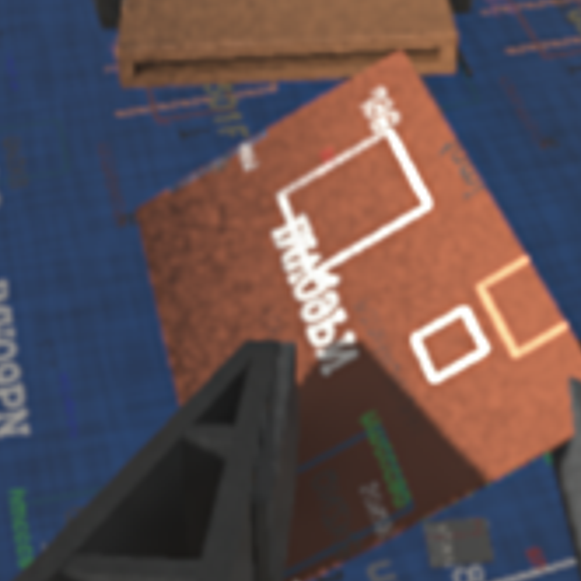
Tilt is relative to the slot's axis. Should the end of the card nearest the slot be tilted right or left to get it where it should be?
right
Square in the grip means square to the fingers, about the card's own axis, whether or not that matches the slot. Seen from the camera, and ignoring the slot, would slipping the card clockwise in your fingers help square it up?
Yes
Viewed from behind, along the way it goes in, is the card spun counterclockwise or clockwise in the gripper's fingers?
counterclockwise
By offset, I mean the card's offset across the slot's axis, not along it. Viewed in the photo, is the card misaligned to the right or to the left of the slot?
Left
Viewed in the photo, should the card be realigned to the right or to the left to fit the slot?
Right
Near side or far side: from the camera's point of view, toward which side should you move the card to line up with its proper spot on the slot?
Near side
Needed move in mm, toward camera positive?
4 mm
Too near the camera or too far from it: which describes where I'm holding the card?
Too far from it.
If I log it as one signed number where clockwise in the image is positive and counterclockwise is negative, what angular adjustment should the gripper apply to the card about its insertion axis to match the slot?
27°
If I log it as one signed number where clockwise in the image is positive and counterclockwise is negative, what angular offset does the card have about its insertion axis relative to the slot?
-27°
